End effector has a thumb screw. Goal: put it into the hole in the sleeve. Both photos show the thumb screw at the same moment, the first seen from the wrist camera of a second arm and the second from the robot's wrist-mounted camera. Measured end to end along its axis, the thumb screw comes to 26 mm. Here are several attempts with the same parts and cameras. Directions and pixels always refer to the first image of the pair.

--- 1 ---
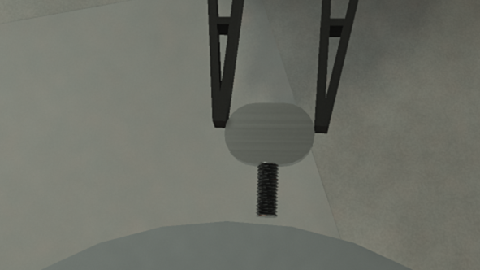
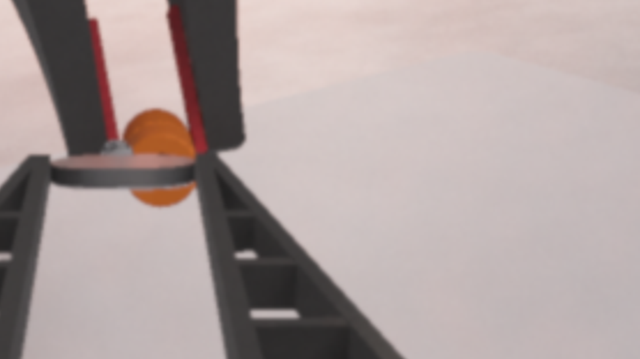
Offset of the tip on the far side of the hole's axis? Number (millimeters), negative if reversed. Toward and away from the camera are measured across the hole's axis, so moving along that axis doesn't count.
-5.4
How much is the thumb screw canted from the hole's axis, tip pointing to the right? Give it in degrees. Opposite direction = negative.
+2
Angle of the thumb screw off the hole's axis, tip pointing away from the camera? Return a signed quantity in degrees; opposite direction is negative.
+5
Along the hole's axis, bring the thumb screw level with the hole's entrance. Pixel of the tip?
(263, 255)
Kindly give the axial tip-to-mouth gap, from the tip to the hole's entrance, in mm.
8.5 mm

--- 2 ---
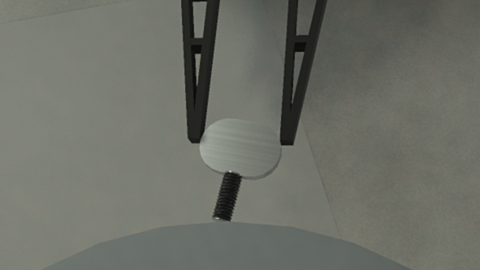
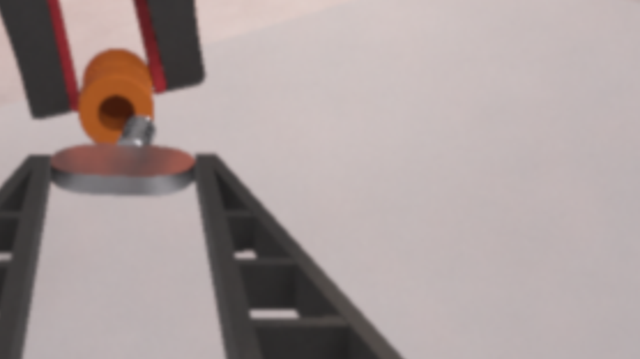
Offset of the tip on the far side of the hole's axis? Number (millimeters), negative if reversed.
+1.5
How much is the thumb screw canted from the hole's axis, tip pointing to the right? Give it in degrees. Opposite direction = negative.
-9
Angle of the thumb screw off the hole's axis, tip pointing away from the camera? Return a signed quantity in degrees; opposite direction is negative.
0
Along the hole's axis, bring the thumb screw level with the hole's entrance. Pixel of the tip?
(217, 254)
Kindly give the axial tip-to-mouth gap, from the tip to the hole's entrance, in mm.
7.7 mm

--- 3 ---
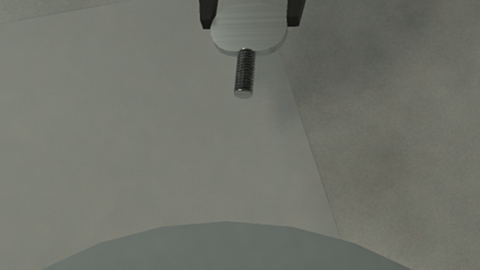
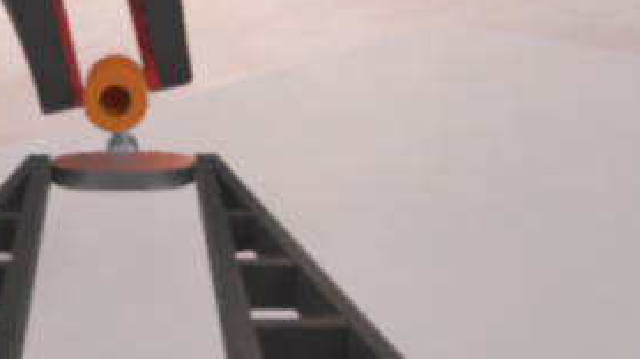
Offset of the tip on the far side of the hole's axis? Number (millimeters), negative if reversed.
+1.0
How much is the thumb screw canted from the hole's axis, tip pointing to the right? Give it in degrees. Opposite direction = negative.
0
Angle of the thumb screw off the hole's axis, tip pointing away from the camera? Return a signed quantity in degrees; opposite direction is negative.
0
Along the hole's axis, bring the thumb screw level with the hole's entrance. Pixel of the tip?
(228, 255)
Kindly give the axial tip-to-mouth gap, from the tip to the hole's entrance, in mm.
40.7 mm
